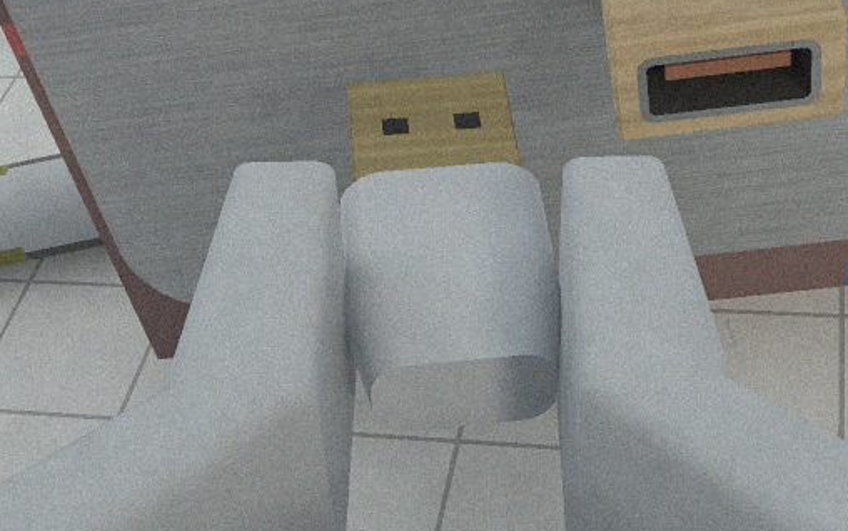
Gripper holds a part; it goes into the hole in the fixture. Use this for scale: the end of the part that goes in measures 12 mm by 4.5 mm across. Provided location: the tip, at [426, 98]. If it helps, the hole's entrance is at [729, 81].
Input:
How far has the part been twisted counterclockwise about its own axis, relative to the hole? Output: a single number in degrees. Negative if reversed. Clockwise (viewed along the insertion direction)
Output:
-8
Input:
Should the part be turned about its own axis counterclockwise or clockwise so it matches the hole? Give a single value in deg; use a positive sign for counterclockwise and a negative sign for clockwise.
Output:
8
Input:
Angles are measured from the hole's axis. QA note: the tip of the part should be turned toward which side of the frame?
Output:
Right
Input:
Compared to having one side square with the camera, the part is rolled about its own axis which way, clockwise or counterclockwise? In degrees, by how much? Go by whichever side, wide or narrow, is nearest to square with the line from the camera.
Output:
4 deg clockwise
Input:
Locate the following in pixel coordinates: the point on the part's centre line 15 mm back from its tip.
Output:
[444, 234]
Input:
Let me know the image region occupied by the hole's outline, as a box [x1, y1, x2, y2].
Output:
[645, 45, 811, 116]
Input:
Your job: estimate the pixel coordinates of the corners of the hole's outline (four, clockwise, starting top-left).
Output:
[645, 66], [811, 45], [810, 97], [649, 116]
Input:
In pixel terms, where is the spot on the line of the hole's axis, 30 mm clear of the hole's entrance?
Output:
[797, 389]
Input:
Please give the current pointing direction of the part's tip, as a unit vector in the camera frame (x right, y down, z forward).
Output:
[-0.11, -0.68, 0.73]
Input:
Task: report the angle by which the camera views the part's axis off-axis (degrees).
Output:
40
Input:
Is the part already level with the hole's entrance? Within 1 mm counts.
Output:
yes
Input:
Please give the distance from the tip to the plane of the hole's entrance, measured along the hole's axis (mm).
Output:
0.7
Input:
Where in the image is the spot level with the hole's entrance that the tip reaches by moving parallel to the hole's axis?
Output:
[426, 92]
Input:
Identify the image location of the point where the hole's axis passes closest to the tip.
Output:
[730, 87]
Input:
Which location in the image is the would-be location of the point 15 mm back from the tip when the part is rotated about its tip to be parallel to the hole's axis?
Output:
[423, 237]
